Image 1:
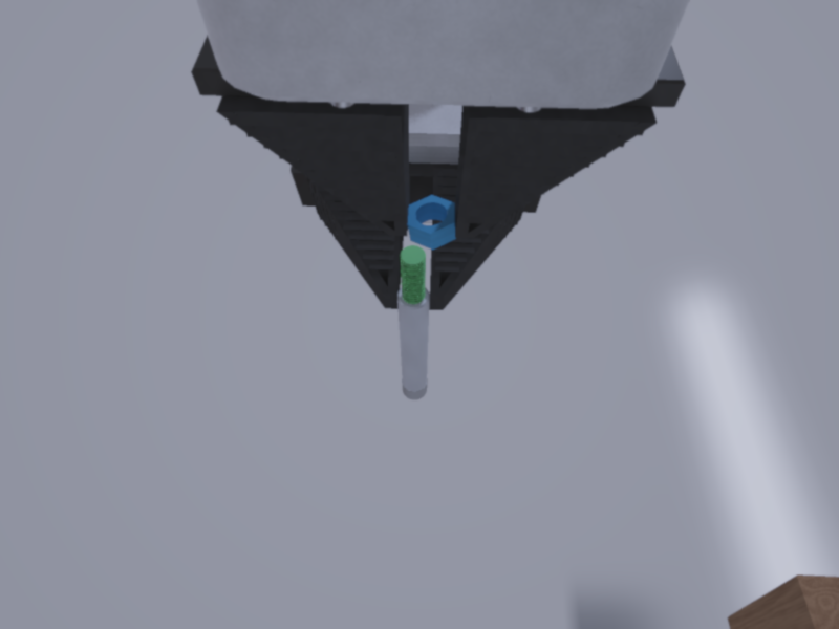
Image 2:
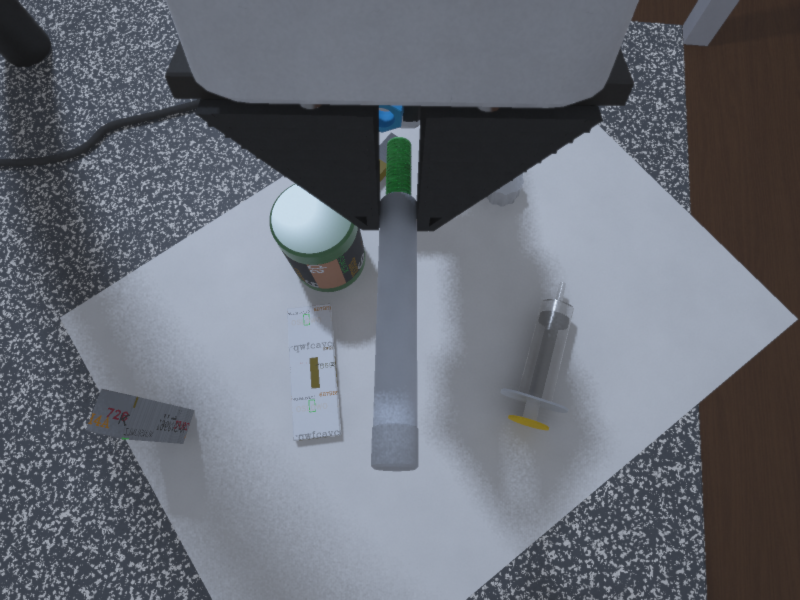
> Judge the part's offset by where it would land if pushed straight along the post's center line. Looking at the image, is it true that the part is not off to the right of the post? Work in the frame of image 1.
No

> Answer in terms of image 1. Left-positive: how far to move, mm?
5.9 mm

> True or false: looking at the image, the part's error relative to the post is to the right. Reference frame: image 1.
True

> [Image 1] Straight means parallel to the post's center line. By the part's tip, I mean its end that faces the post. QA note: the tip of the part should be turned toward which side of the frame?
Left

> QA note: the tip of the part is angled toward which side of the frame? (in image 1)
Right

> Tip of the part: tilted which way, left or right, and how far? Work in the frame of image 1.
6° to the right
